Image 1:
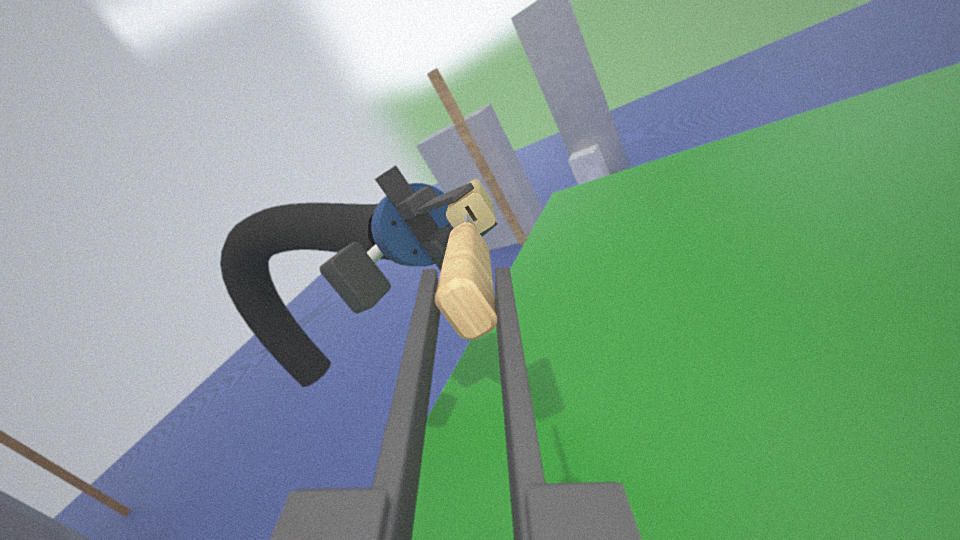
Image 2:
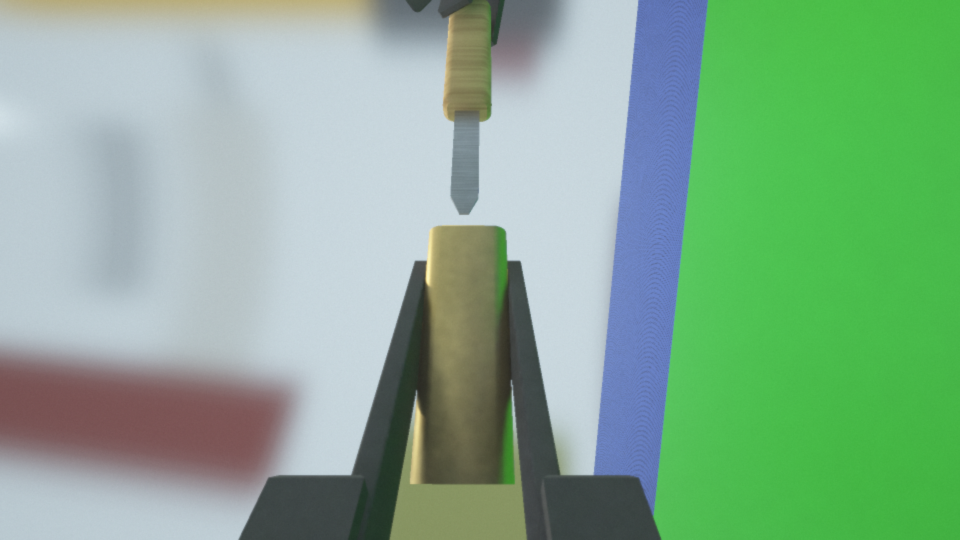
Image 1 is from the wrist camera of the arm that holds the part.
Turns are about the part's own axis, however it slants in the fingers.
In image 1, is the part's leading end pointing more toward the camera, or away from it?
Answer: away
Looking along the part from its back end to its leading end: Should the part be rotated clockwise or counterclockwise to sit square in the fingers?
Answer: clockwise
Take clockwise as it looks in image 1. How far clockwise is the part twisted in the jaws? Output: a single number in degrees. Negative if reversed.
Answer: -31
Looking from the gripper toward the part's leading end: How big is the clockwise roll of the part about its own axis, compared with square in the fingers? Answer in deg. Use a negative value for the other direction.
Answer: -31
